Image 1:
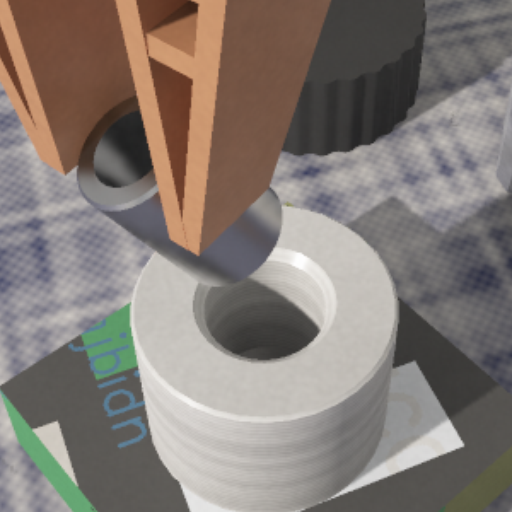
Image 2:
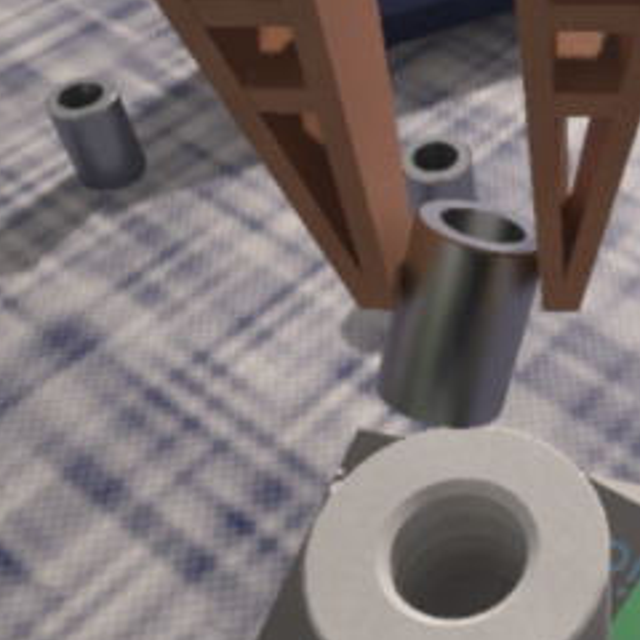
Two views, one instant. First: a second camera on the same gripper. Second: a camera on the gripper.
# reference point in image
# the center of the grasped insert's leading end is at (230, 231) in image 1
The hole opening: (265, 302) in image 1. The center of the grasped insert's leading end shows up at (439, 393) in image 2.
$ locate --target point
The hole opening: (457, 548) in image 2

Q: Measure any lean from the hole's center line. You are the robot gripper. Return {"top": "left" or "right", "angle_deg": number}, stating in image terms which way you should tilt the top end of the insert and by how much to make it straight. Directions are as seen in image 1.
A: {"top": "right", "angle_deg": 29}
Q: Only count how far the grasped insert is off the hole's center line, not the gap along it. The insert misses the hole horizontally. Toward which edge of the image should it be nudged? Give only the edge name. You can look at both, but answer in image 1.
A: right
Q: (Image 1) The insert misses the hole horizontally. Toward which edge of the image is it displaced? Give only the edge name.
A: left
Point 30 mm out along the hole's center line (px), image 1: (259, 89)
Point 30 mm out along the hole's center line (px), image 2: (414, 340)
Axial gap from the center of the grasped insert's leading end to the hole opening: 16.7 mm
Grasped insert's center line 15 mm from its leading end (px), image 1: (133, 151)
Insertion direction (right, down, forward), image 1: [-0.02, 0.68, 0.74]
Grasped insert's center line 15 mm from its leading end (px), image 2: (482, 231)
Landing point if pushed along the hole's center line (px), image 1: (236, 336)
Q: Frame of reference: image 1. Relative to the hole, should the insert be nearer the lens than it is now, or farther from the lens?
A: Farther
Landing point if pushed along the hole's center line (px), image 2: (460, 499)
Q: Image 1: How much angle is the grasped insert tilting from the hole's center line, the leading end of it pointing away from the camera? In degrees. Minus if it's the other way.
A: 10
